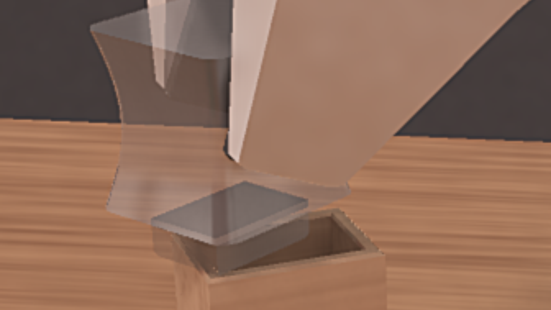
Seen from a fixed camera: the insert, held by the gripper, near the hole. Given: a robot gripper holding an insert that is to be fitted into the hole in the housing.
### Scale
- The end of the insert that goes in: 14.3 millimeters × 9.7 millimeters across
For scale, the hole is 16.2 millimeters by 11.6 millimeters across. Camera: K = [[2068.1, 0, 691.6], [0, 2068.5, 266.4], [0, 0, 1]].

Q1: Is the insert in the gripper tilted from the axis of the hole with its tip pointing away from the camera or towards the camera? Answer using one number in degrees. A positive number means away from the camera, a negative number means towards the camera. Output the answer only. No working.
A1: 0.0
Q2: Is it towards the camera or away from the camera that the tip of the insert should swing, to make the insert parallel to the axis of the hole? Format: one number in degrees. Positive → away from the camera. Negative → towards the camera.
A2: 0.0
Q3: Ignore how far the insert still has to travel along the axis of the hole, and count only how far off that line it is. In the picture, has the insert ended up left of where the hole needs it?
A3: Yes
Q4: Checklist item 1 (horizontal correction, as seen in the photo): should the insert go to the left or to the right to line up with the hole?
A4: Right
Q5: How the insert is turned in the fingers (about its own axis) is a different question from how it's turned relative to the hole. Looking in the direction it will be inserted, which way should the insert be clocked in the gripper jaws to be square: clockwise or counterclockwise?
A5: Clockwise
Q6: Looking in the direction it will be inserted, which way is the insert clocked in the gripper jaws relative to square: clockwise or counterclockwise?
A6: Counterclockwise
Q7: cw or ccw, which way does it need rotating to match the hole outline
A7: cw
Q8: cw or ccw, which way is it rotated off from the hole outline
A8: ccw
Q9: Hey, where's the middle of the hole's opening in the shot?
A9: (277, 241)
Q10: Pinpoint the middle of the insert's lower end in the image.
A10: (233, 246)
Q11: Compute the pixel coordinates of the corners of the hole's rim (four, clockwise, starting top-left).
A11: (191, 234), (330, 213), (363, 249), (220, 271)
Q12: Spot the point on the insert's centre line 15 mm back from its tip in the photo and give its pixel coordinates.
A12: (225, 119)
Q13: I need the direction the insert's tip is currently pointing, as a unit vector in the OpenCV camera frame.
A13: [-0.03, 0.92, 0.39]
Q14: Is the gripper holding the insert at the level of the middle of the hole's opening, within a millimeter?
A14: Yes
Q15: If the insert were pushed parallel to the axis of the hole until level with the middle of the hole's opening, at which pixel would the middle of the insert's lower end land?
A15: (233, 248)
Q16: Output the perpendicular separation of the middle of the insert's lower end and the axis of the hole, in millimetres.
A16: 5.0
